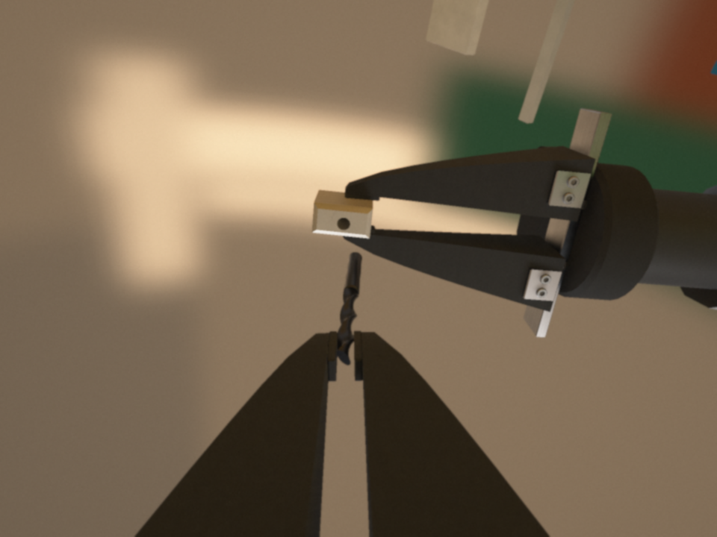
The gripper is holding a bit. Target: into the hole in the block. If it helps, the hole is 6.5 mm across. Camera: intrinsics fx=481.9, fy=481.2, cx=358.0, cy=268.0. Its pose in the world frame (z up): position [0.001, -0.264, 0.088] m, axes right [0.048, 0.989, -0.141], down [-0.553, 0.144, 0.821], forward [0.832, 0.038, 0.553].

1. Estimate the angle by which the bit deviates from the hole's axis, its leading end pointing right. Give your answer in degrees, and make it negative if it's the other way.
+1
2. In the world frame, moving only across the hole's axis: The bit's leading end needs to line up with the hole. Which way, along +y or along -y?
-y
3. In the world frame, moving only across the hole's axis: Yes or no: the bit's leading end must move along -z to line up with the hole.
yes
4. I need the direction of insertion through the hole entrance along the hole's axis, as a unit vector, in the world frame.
[0.98, 0.00, 0.18]
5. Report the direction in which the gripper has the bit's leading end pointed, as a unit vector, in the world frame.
[0.98, 0.02, 0.18]
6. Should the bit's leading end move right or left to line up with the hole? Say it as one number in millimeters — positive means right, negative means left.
-7
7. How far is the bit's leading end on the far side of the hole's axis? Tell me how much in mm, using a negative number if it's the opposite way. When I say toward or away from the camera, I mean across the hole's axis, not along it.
+8
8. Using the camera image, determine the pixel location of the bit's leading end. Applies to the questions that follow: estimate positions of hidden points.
x=355, y=257
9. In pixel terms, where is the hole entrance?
x=343, y=223
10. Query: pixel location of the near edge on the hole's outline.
x=344, y=217
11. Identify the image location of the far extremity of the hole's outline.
x=342, y=230
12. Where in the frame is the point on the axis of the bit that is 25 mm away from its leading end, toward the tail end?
x=352, y=280
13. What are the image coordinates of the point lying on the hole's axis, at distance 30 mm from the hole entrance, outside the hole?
x=340, y=245
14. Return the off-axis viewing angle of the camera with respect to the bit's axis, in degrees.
22
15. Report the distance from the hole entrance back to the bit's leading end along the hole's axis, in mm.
21
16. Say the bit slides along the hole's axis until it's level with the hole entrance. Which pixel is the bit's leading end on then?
x=356, y=241
